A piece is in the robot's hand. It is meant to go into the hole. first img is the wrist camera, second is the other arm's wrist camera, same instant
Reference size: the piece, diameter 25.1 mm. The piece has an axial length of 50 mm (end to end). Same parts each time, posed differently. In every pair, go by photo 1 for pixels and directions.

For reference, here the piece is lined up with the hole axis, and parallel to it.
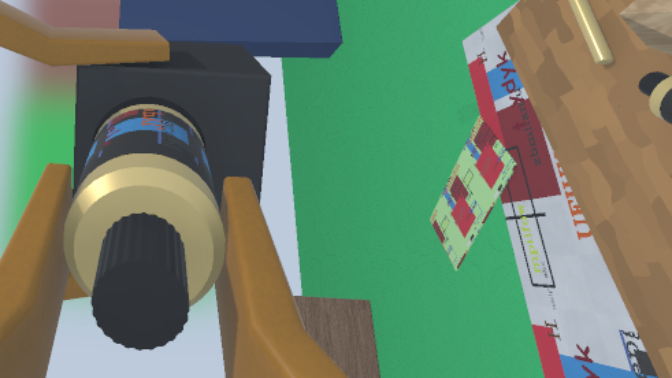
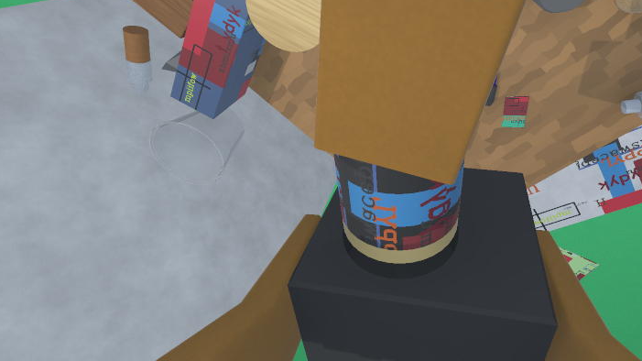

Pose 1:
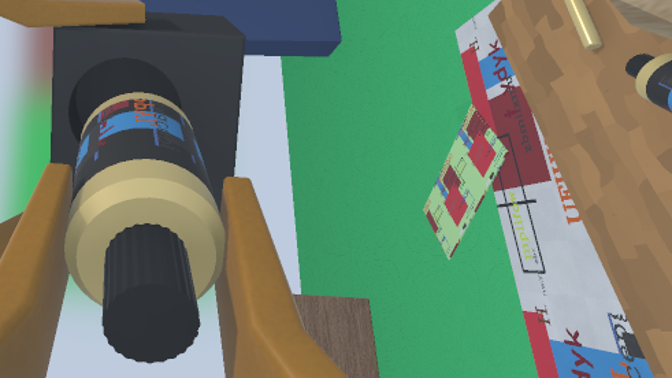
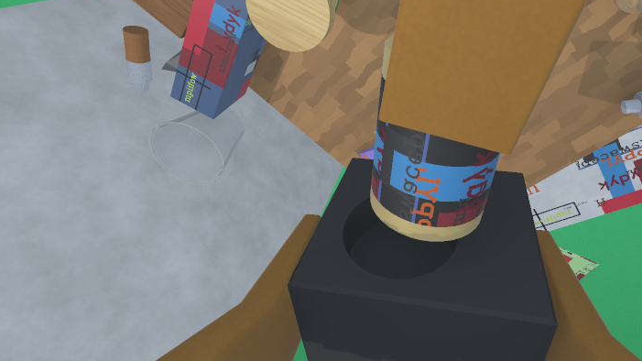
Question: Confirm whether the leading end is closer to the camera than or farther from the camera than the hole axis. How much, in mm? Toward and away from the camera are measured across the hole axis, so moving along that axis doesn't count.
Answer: 4.6 mm farther
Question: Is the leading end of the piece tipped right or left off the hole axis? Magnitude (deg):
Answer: 5° left
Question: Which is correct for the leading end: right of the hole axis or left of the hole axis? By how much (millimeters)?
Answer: 3.9 mm right
